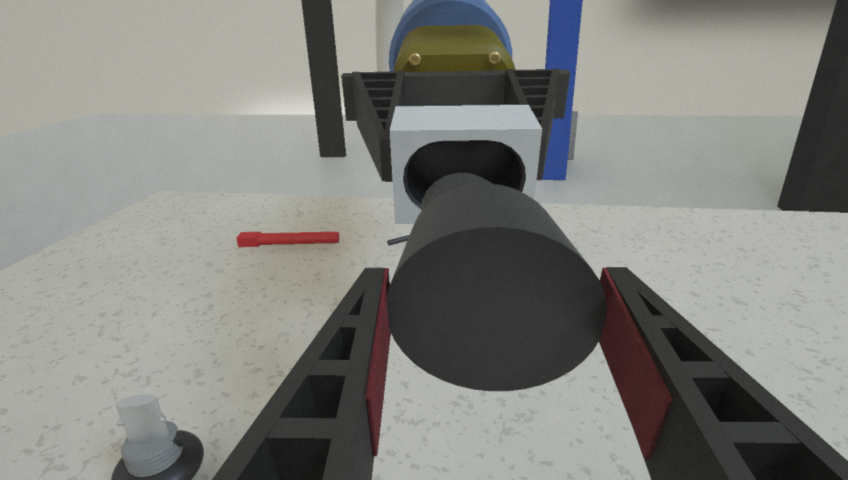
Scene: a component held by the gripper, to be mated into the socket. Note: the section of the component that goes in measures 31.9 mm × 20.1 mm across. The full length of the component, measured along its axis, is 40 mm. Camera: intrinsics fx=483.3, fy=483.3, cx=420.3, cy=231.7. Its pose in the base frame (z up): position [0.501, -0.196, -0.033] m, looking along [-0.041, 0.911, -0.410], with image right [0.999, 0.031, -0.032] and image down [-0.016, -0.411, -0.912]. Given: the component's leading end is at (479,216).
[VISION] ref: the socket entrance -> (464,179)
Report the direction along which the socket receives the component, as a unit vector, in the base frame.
[0.00, 0.99, 0.12]
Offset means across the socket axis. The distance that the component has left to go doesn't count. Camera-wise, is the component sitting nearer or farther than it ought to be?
farther
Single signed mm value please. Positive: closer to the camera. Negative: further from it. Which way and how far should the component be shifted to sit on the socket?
3.3
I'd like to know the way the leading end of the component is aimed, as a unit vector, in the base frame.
[0.00, 0.99, 0.12]
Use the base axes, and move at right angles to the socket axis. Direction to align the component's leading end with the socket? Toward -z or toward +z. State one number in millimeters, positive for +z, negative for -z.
2.9
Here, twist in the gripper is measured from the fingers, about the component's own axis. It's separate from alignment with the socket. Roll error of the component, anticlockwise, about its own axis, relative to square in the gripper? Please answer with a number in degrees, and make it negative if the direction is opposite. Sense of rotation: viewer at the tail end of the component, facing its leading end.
-31
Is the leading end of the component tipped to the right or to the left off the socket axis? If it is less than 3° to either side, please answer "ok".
ok
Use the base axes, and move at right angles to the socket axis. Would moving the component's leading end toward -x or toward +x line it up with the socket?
-x
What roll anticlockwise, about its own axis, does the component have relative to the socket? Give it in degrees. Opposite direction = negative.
-31
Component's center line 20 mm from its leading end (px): (486,259)
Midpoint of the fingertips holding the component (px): (492,295)
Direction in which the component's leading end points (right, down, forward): [0.03, -0.51, 0.86]
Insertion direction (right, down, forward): [0.03, -0.51, 0.86]
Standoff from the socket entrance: 16.9 mm
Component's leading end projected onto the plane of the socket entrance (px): (474,188)
